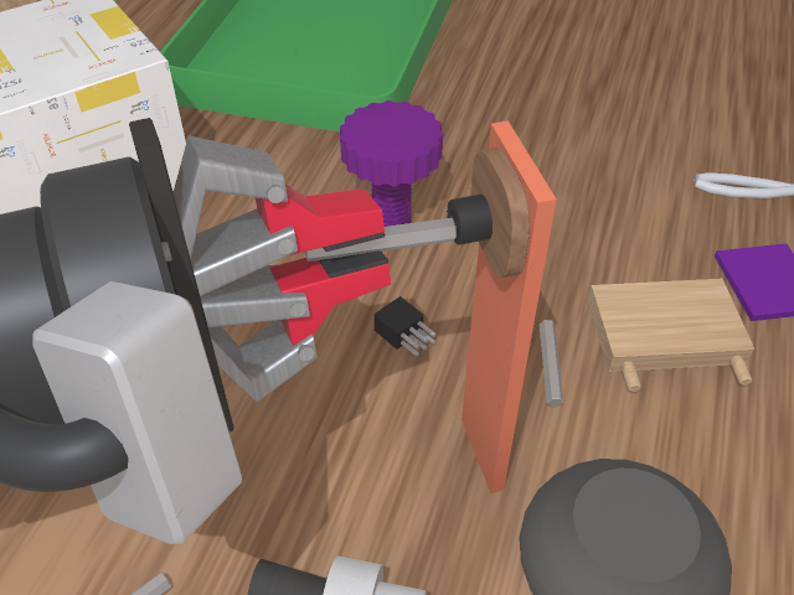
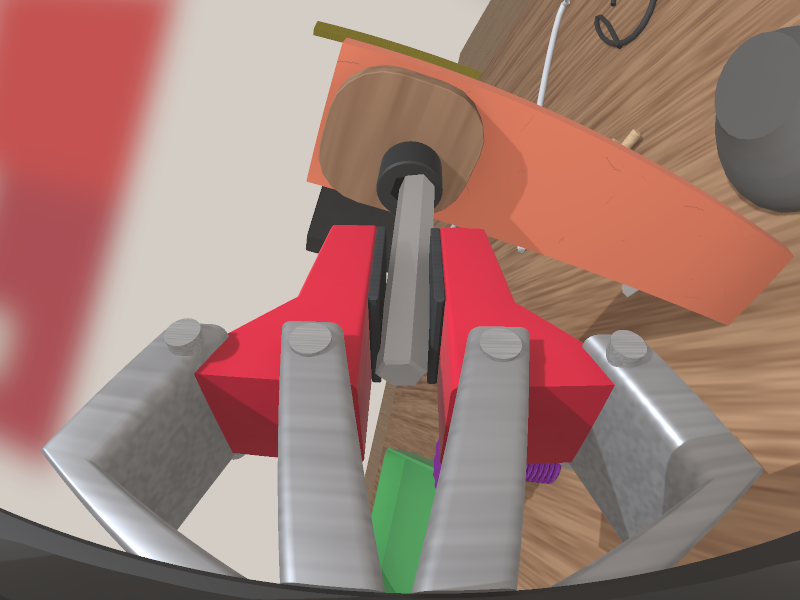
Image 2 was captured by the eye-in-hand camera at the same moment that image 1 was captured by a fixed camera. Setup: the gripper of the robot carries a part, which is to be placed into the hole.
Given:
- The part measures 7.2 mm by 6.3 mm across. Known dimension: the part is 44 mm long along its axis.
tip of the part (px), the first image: (454,229)
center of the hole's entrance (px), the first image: (453,222)
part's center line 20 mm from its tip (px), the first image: (387,238)
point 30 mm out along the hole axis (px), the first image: (354,241)
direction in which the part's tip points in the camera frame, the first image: [0.98, -0.15, 0.13]
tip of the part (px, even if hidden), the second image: (416,186)
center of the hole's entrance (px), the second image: (409,190)
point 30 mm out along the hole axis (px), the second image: (401,292)
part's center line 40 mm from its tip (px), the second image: (402,351)
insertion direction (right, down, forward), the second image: [0.05, -0.71, 0.70]
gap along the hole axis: 0.4 mm
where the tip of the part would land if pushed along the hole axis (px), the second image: (417,185)
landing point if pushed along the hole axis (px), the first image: (455,229)
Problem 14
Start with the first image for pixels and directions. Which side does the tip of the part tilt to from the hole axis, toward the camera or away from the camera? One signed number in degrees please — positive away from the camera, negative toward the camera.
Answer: -3
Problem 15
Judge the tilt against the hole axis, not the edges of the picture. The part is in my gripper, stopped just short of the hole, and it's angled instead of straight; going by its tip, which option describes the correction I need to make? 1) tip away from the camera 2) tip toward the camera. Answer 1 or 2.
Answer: 1
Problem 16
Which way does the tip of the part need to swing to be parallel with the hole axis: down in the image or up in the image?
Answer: up
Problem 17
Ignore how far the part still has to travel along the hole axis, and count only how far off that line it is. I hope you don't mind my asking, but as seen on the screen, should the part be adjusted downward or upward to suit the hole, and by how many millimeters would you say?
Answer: Upward, 1.9 mm
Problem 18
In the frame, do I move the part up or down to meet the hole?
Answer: up
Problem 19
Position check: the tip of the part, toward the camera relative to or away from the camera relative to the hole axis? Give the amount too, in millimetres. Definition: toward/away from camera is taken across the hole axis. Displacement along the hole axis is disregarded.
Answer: toward, 0.5 mm
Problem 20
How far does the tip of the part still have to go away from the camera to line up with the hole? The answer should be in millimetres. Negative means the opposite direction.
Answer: 0.5
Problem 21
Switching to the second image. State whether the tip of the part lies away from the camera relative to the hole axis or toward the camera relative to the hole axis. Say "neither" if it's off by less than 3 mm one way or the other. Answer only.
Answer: neither
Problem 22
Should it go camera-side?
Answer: No.
